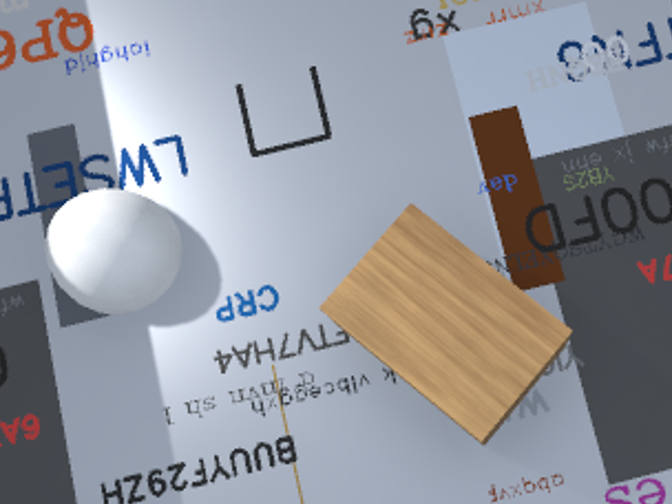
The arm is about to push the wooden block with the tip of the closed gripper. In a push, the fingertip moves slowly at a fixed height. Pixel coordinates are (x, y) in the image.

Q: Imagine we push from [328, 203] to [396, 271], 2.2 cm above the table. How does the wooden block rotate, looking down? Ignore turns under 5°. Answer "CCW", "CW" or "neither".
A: neither
